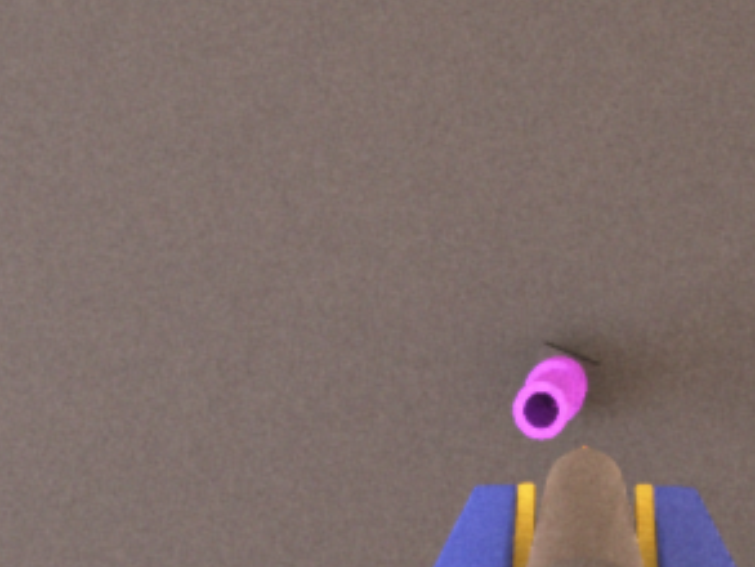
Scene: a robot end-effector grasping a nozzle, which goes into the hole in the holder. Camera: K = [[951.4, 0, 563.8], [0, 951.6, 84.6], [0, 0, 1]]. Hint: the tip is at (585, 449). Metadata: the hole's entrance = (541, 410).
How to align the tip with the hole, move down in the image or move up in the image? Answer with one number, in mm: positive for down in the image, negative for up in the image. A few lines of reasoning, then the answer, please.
Tip at (585, 449), hole at (541, 410)
Gap along the axis ≈ 1.0 mm
Pushed straight in, it lands at (585, 448)
Its miss has a component of 38.3 px down in the image
Scale that way ≈ 4.88 px/mm
Offset = 38.3 / 4.88 = 7.8 mm
Answer: -7.8

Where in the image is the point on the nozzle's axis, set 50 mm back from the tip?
(585, 491)

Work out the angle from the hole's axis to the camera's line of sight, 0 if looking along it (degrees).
7°

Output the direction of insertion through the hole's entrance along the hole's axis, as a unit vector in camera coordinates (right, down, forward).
[0.05, 0.23, 0.97]

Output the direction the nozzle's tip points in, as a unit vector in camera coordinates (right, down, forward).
[0.02, 0.23, 0.97]

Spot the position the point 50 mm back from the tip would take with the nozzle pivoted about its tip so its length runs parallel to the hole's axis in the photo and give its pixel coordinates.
(577, 491)
